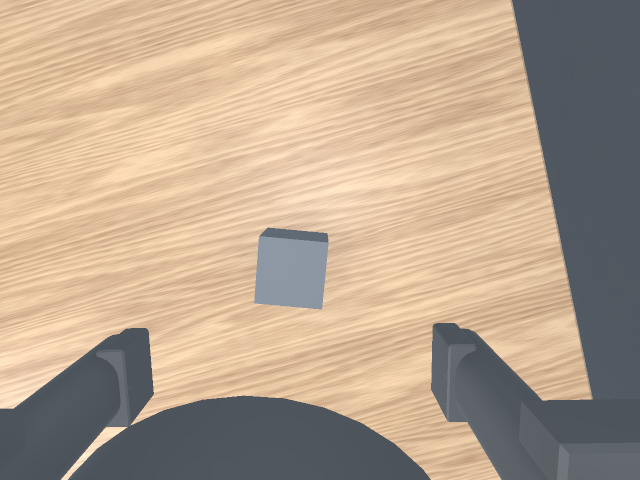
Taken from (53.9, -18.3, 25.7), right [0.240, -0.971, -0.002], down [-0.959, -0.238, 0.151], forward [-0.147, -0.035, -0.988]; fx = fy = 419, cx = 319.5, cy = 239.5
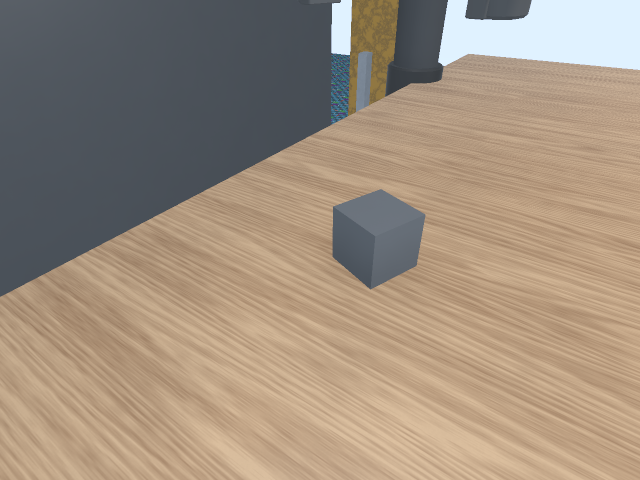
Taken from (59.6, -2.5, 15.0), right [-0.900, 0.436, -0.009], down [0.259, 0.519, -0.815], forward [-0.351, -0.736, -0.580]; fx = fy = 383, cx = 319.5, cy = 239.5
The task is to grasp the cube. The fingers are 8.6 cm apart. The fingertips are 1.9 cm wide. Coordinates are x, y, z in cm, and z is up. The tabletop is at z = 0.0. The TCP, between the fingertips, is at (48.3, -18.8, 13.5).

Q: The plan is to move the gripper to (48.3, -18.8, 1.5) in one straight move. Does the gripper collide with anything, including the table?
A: No.

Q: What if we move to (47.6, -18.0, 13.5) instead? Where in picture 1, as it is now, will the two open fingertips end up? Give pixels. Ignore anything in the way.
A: (123, 376) and (401, 371)

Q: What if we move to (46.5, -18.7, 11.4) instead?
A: (163, 381) and (399, 377)

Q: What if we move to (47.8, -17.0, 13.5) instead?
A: (92, 363) and (371, 359)

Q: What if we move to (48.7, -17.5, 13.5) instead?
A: (113, 339) and (395, 334)

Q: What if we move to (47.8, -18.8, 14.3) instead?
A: (139, 386) and (433, 382)

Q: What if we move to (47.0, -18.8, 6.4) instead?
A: (206, 320) and (385, 317)

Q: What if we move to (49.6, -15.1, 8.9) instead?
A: (115, 260) and (325, 257)

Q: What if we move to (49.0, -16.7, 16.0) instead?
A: (34, 360) and (386, 355)
